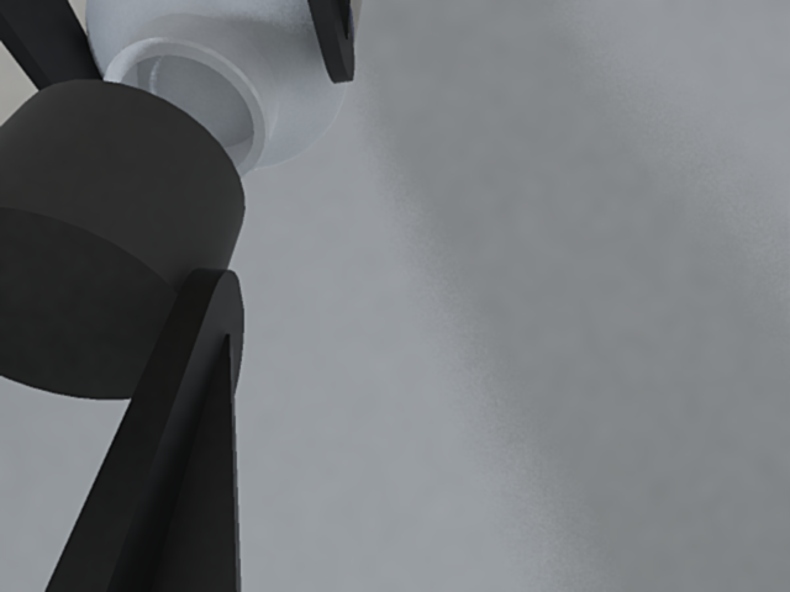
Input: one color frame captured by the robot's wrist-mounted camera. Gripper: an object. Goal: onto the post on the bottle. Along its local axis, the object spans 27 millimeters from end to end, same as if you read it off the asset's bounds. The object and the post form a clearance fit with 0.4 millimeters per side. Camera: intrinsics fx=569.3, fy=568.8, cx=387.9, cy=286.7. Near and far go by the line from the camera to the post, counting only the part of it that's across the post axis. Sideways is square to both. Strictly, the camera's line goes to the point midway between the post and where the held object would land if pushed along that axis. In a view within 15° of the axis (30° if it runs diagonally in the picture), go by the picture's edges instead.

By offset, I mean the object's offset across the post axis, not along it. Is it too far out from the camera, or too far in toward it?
Too far in toward the camera, 3 mm.
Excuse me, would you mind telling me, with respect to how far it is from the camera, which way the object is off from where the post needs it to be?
Too near the camera
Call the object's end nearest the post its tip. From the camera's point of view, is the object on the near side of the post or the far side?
The near side.
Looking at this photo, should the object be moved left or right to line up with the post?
It should be moved right.
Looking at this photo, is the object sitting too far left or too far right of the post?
It's sitting too far left.
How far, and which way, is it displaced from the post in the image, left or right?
2 mm left
